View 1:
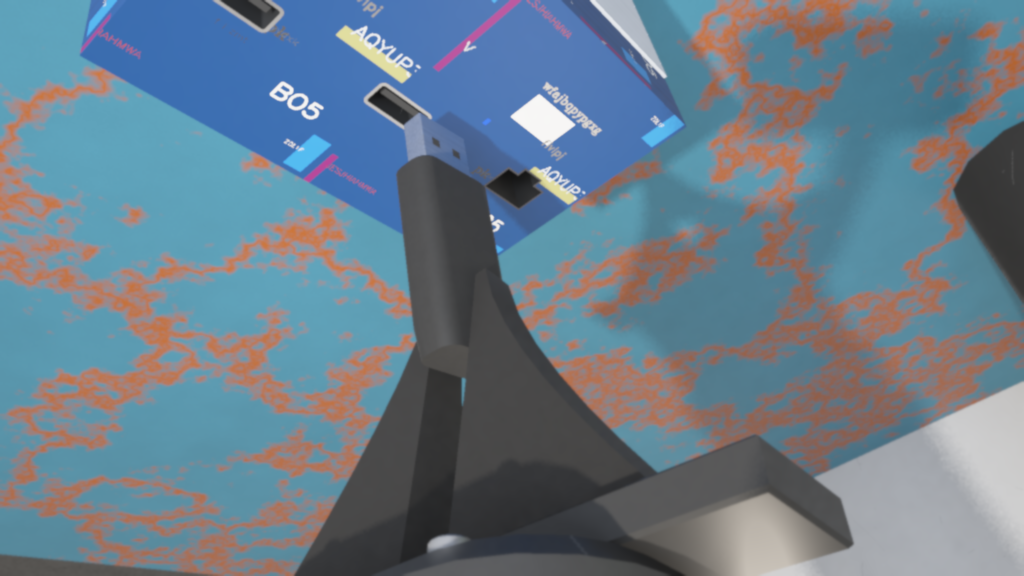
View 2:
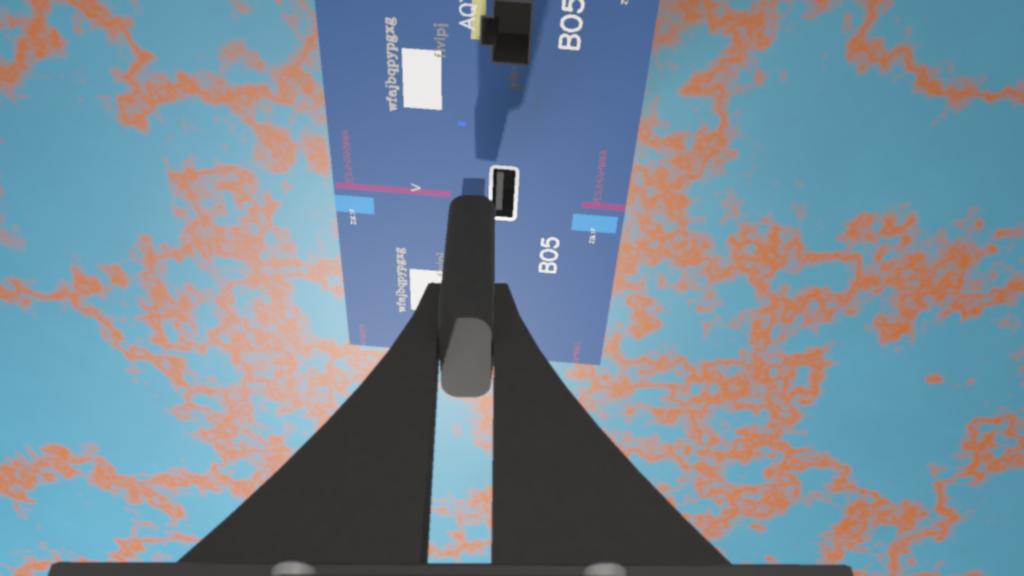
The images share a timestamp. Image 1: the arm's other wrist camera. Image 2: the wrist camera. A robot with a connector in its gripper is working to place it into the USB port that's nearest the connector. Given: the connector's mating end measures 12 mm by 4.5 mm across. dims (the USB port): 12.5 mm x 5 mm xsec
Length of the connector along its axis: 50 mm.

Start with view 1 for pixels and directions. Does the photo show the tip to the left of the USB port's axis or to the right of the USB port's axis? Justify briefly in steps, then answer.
Tip at (434, 131), USB port at (398, 108)
Gap along the axis ≈ 9.3 mm
Pushed straight in, it lands at (428, 99)
Its miss has a component of 31.1 px to the right
Scale that way ≈ 5.08 px/mm
Offset = 31.1 / 5.08 = 6.1 mm
So: right
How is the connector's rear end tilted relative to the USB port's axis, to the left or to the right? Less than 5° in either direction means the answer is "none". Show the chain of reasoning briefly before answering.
Tip at (434, 131)
30 mm back along its center line: (453, 262)
If it were straight, that would be at (456, 252)
The difference has a component of 4.1 px to the left
At about 5.87 px/mm, that's 4.1 / 5.87 = 0.7 mm
Its rear end leans asin(0.7 / 30) = 1° that way, so its tip points to the right
So: none
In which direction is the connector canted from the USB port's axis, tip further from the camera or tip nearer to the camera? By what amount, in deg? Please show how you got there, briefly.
If it were straight, the connector would be seen about 43° from end-on
It's seen about 48° from end-on
Its rear end leans 48 - 43 = 5° further from the camera, so its tip points nearer to the camera
So: 5° nearer
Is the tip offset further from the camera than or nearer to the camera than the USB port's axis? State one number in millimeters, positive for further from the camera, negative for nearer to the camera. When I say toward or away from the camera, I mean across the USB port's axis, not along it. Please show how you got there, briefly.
View 1: tip at (434, 131), USB port at (398, 108)
View 2: tip at (474, 203), USB port at (503, 193)
Let g be the gap along the axis, d the offset away from view 1's camera, and s the offset to the right in view 1
s ≈ 6.1 mm
In view 1 it looks 5.1 mm out along the axis: 0.66 g + 0.76 d - 0.02 s = 5.1
In view 2 it looks 2.9 mm out along the axis: 0.54 g - 0.7 d - 0.47 s = 2.9
Solving: g = 9.2 mm, d = -1.1 mm
So: -1.1
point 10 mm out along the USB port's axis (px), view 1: (403, 143)
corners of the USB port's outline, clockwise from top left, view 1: (366, 100), (383, 84), (429, 117), (412, 131)
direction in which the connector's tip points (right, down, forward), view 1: [-0.16, -0.85, 0.51]
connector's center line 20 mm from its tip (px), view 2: (471, 256)
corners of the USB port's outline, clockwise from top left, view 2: (493, 167), (516, 169), (513, 218), (491, 216)
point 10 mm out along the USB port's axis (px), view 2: (499, 219)
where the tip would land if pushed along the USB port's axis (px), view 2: (478, 180)
